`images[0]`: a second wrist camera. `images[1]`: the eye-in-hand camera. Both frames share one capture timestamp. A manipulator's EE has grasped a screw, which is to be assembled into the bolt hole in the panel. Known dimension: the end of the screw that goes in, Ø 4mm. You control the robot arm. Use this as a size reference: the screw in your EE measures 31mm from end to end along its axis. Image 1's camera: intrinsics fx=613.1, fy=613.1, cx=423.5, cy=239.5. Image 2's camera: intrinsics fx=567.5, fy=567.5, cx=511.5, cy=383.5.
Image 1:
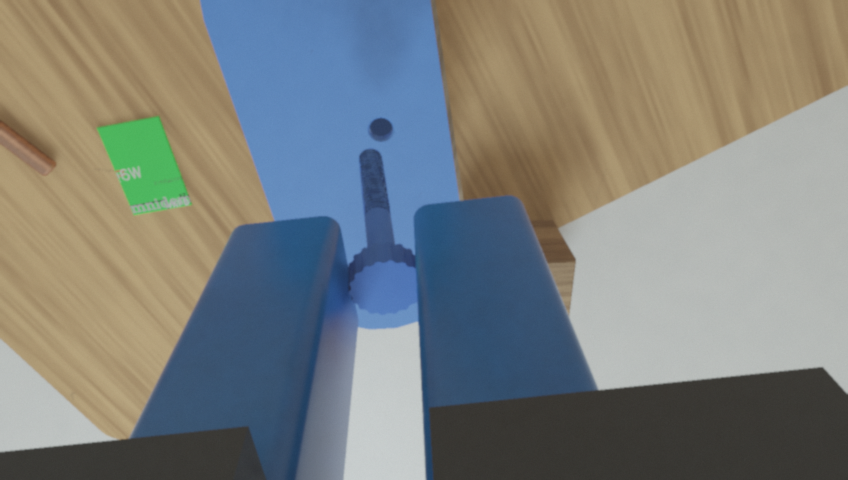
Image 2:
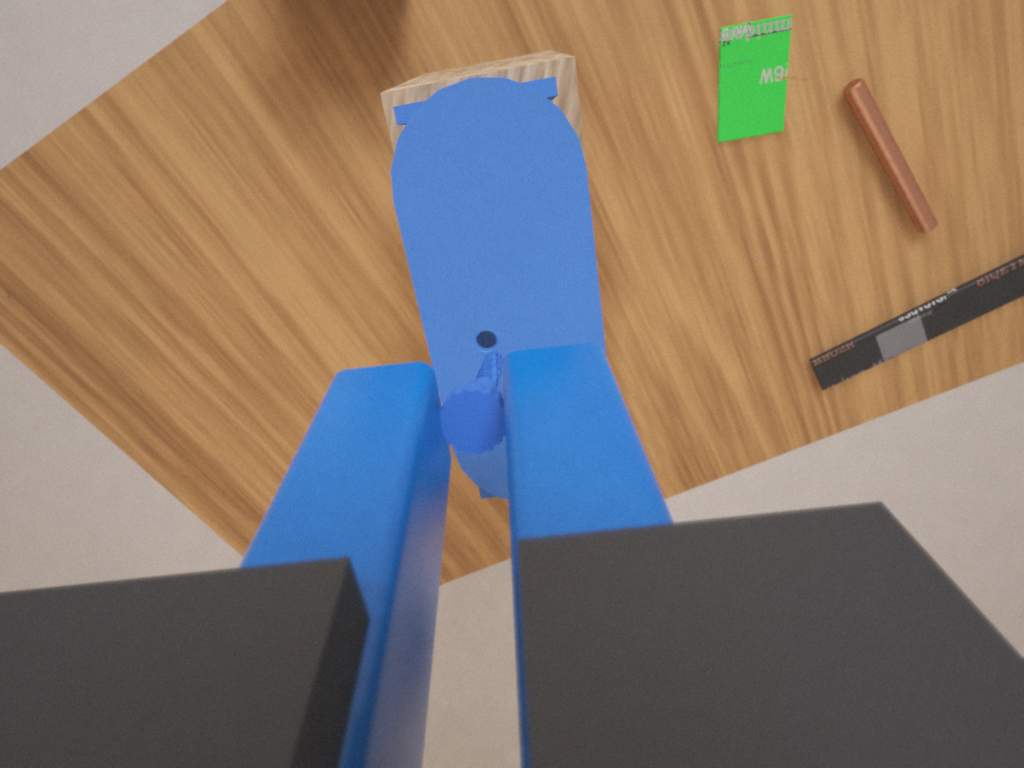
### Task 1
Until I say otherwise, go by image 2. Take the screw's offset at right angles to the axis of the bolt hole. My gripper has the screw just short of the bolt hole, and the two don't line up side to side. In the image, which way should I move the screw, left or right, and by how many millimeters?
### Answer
Left, 2.0 mm
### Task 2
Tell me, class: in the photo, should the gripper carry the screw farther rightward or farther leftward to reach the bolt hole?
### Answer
It should carry it farther leftward.
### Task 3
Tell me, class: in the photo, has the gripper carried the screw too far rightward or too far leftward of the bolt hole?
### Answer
It has carried it too far rightward.
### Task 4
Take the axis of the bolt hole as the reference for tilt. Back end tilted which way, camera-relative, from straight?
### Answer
Toward the camera.
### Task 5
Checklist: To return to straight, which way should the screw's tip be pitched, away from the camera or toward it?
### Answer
The tip should be pitched 5.6° toward the camera.
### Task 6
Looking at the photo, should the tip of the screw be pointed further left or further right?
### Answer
It should be pointed further left.
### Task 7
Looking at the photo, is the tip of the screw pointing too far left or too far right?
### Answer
It's pointing too far right.
